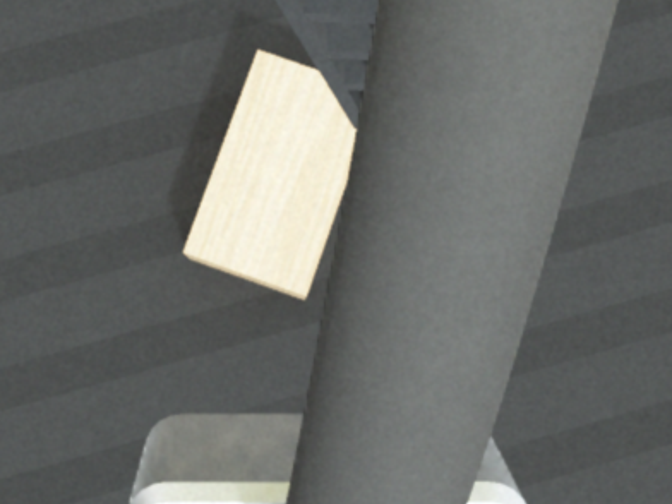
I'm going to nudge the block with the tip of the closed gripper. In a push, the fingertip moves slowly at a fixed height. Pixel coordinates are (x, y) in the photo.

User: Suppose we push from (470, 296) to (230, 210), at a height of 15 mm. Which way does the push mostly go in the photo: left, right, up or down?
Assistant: left

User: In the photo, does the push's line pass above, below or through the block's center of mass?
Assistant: Below it

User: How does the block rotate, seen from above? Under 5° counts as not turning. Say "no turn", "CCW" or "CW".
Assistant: CW
